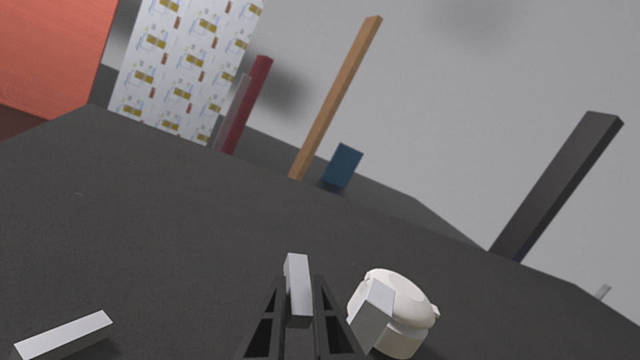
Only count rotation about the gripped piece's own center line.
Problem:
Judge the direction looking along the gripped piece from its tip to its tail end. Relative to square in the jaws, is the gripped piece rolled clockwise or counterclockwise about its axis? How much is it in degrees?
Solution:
Counterclockwise, 16 degrees

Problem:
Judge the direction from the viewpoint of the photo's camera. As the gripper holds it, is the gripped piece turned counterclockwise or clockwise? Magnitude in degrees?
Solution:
Clockwise, 16 degrees
